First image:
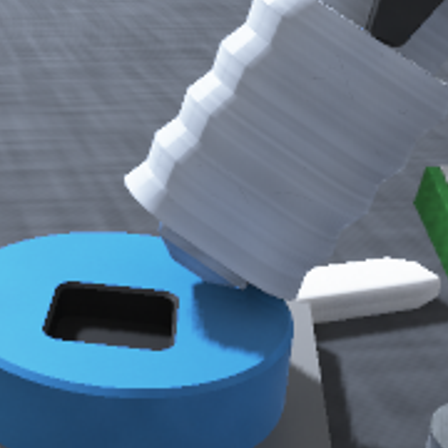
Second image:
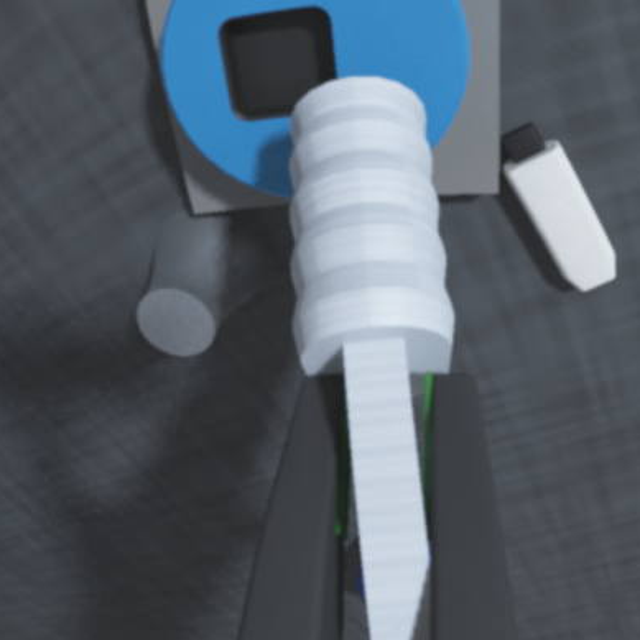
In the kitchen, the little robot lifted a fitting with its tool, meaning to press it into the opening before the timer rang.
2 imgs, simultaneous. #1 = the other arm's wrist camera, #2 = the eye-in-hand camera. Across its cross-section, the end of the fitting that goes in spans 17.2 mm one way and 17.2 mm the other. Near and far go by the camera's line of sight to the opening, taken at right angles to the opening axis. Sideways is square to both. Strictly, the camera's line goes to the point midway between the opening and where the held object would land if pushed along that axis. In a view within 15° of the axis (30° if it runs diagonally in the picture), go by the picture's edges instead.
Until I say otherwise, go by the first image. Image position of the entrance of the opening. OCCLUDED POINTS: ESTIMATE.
[112, 313]
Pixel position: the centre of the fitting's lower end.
[189, 263]
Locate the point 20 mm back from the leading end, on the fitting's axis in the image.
[259, 172]
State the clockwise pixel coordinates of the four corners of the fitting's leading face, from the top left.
[172, 245], [206, 268], [206, 282], [170, 258]
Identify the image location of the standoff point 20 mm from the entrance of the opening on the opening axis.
[119, 201]
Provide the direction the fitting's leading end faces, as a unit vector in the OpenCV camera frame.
[-0.52, 0.79, 0.33]
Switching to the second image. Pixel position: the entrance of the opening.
[278, 65]
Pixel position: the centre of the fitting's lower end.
[358, 121]
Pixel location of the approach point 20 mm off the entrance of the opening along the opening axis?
[250, 93]
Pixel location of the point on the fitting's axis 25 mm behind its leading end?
[367, 235]
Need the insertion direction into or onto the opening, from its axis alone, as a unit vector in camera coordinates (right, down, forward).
[0.00, -0.70, 0.71]
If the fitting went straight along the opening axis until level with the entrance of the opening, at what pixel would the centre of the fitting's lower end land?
[361, 115]
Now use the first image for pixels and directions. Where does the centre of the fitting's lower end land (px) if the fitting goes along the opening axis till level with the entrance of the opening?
[187, 283]
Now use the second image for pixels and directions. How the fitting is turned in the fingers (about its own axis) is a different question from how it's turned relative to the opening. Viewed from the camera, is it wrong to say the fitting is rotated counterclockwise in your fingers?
Yes
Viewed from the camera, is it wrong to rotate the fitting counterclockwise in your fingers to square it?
No
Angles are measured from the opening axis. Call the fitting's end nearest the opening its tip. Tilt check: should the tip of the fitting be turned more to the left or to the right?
right
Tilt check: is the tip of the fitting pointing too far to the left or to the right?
left
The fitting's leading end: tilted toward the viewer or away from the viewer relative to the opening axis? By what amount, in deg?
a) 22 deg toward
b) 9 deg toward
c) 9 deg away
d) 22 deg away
a
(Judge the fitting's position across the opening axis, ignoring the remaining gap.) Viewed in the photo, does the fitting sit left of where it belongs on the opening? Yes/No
No
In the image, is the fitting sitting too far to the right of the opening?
Yes
